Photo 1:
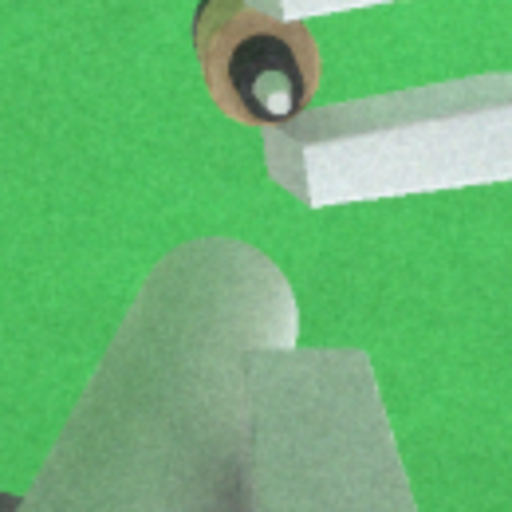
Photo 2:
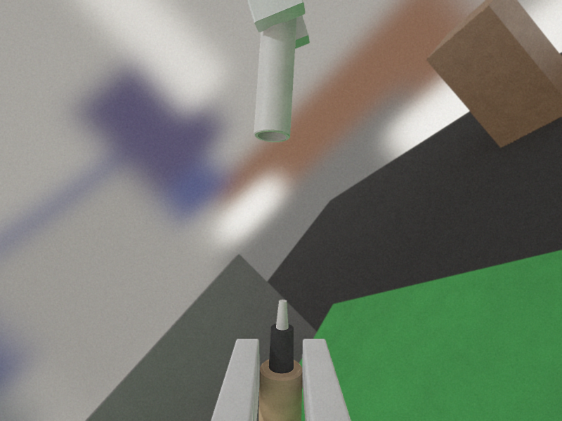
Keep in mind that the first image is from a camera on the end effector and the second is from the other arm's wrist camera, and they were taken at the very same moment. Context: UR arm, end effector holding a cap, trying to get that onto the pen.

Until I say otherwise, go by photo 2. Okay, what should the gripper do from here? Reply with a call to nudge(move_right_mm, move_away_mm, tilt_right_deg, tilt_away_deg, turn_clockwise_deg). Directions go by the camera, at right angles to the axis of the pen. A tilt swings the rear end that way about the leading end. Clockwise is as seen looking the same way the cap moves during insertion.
nudge(4.3, -9.2, -2, -9, 0)
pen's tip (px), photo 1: (278, 103)
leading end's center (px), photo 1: (217, 317)
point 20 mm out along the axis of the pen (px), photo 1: (299, 148)
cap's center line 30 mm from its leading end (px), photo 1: (154, 479)
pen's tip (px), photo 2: (282, 300)
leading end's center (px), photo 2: (271, 136)
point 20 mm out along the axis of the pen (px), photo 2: (284, 231)
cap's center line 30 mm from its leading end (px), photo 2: (277, 44)
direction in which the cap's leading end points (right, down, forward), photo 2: [-0.06, 0.99, -0.11]
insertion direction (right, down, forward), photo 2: [-0.02, 1.00, 0.06]
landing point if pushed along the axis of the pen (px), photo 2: (268, 291)
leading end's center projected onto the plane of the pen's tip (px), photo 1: (189, 163)
